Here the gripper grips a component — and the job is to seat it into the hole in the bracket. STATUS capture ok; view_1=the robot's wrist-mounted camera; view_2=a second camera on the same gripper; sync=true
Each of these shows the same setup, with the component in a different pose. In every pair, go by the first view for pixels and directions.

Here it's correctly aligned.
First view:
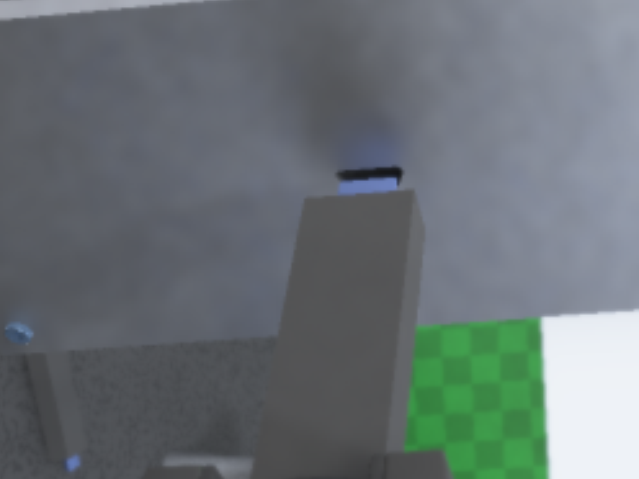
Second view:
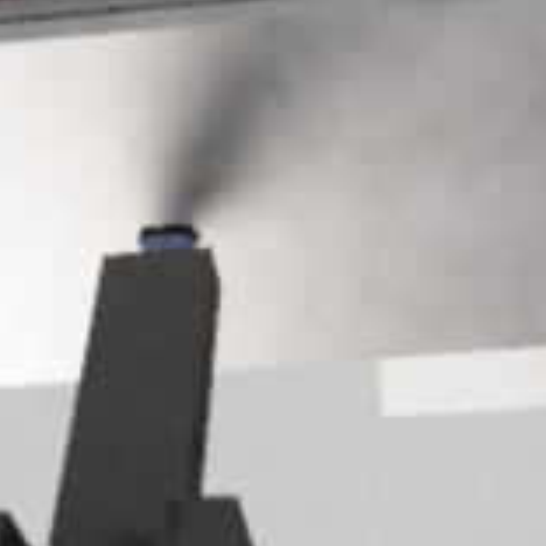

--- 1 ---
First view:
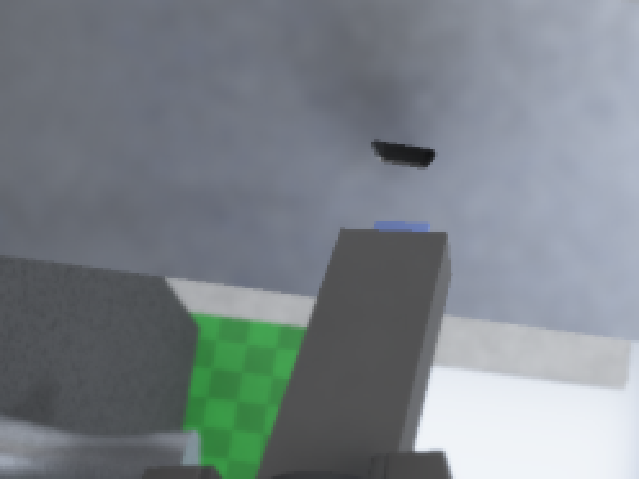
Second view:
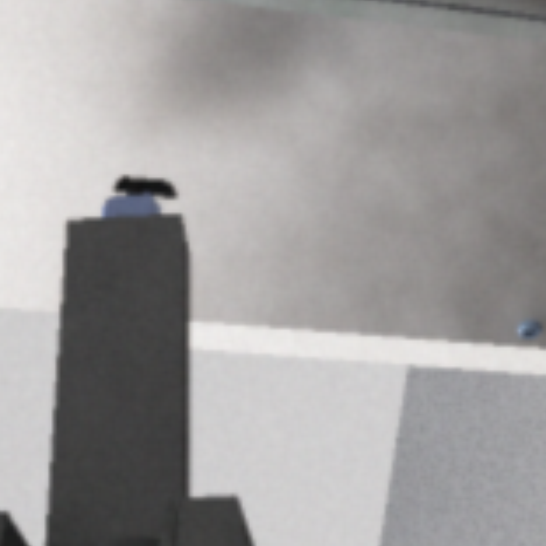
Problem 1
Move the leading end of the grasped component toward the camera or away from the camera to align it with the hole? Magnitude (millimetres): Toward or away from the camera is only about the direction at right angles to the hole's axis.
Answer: Toward, 6 mm
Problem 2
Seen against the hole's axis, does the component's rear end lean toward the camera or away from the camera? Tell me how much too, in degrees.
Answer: Toward, 4 deg
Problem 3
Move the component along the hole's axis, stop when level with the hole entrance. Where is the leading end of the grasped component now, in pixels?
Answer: (410,188)

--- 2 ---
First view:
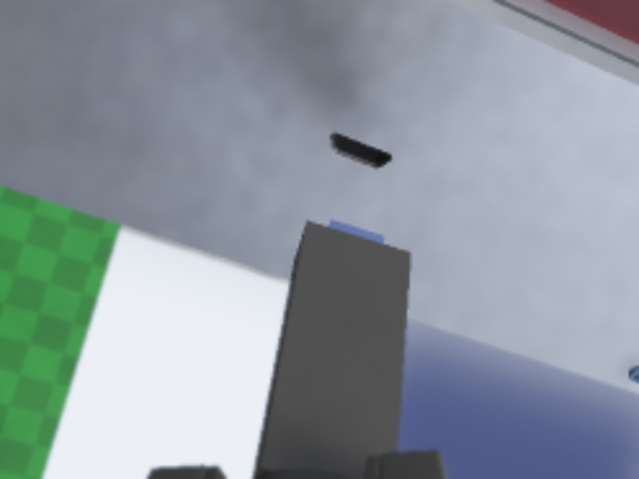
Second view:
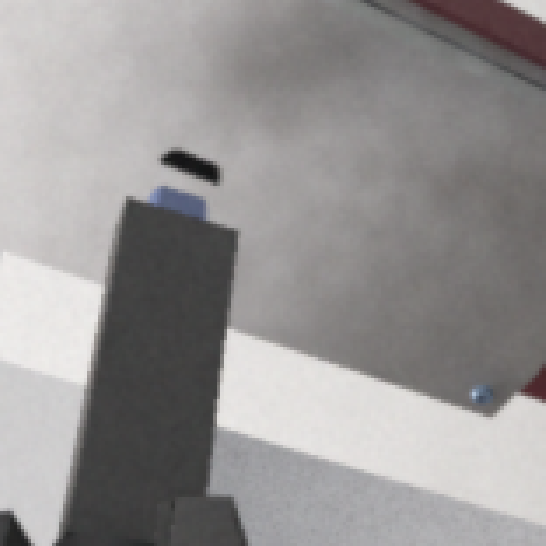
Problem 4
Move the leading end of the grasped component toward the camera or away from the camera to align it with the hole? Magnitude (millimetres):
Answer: Toward, 4 mm
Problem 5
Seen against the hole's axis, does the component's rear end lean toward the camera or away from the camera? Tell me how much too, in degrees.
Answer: Toward, 10 deg
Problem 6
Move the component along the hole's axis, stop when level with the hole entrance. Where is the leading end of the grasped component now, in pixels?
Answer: (364,176)

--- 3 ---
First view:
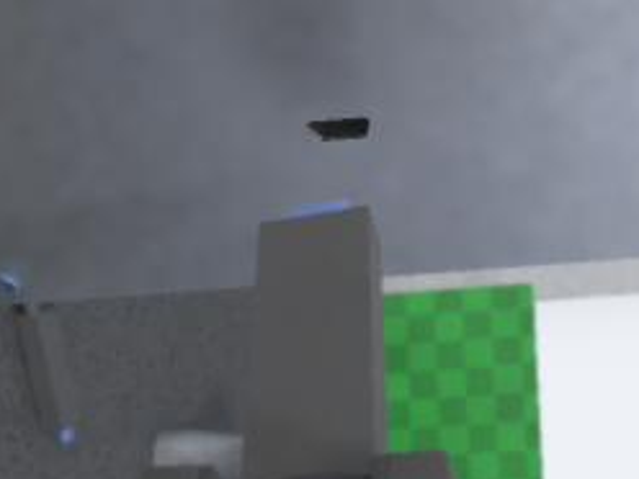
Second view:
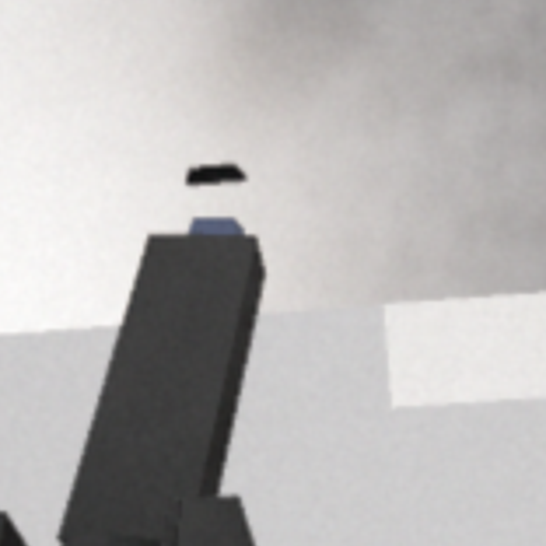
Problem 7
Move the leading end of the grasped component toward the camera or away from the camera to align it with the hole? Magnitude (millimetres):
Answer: Toward, 3 mm
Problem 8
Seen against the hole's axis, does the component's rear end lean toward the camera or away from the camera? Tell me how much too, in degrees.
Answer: Toward, 6 deg
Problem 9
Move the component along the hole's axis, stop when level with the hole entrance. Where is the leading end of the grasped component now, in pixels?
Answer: (333,144)

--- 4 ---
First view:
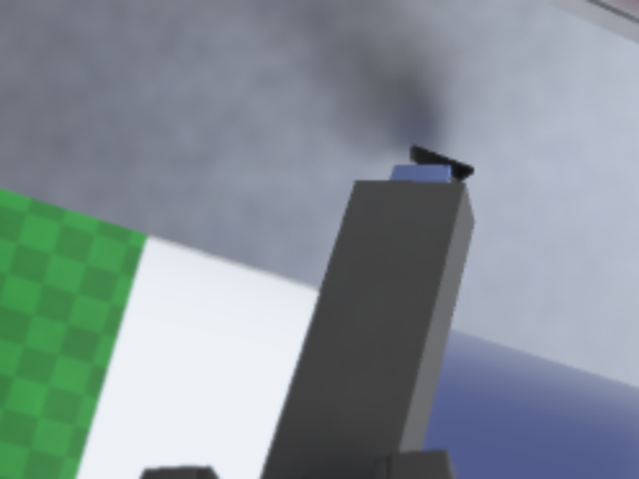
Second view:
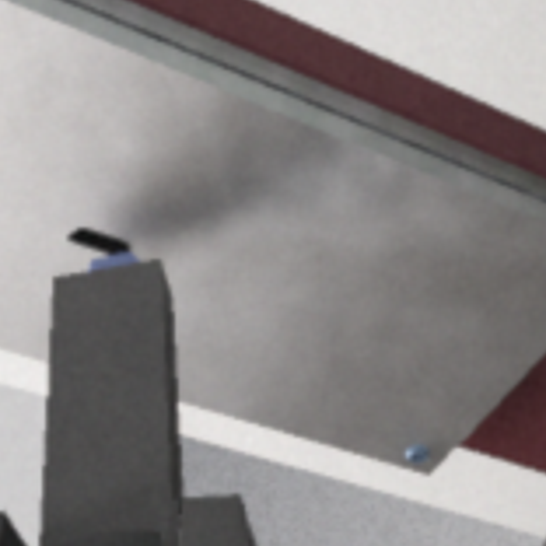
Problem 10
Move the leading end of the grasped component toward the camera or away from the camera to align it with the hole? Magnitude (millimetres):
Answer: Away, 1 mm
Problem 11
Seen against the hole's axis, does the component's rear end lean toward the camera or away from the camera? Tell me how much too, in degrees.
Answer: Away, 5 deg
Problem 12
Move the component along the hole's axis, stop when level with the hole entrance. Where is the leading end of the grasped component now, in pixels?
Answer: (425,158)

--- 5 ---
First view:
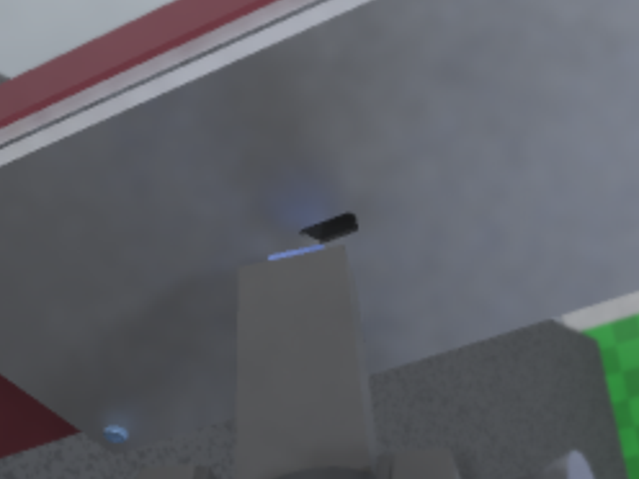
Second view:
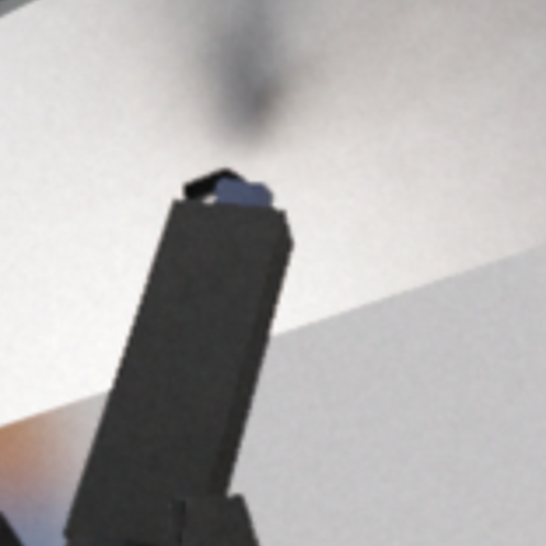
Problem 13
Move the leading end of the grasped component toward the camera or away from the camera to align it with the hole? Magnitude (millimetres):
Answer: Toward, 4 mm
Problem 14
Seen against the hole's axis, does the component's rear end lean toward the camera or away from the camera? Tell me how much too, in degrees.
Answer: Toward, 15 deg
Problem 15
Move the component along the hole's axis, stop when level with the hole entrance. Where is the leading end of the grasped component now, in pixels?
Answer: (300,241)
